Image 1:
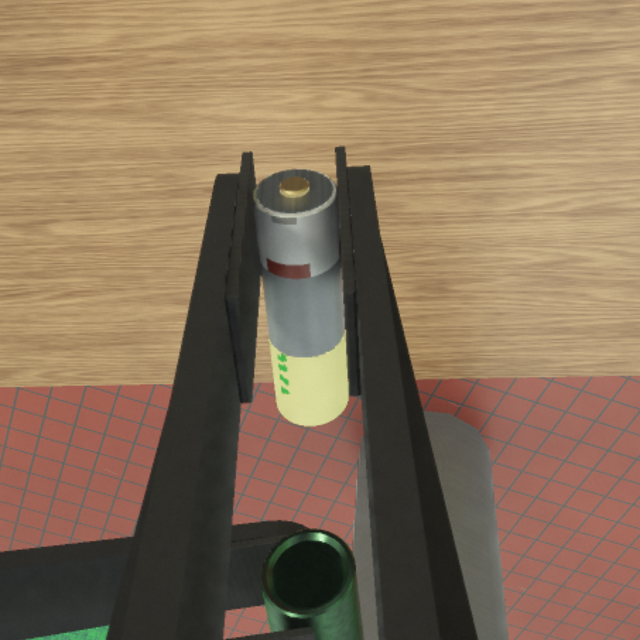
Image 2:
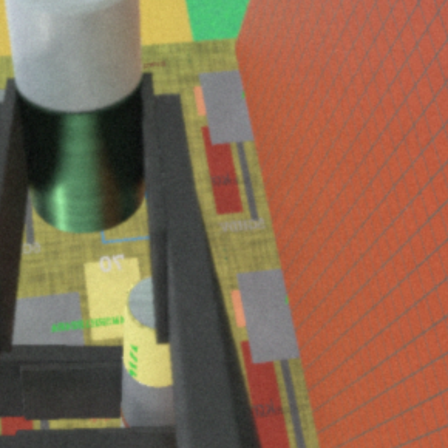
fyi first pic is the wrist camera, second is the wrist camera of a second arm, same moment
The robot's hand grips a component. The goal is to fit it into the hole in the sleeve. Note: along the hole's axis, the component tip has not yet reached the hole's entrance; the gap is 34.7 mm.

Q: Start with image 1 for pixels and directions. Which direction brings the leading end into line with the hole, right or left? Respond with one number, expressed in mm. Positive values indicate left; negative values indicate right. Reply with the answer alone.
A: 5.9
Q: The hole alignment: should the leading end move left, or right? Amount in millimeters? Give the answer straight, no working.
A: 5.9 mm left
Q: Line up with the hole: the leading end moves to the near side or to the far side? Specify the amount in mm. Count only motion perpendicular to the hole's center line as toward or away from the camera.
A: 11.8 mm to the near side
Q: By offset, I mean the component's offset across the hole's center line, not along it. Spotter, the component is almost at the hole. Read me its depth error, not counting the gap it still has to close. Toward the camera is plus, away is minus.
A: -11.8 mm
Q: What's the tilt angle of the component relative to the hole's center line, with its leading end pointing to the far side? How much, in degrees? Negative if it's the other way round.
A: 3.3
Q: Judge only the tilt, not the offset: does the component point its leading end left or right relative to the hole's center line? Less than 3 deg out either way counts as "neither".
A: neither
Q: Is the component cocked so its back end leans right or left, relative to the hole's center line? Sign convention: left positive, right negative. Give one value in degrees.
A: -1.8
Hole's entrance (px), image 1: x=307, y=569
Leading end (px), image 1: x=312, y=398
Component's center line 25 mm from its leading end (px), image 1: x=304, y=303
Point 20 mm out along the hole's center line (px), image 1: x=297, y=503
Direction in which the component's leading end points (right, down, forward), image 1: [0.03, 0.86, 0.51]
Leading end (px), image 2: x=161, y=301
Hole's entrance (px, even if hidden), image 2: x=88, y=193
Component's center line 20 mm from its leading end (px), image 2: x=156, y=361
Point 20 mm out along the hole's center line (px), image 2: x=94, y=272
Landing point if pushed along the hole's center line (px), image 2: x=158, y=172
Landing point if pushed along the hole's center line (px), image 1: x=328, y=515
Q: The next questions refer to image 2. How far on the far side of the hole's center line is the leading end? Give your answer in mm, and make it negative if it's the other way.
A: 4.4
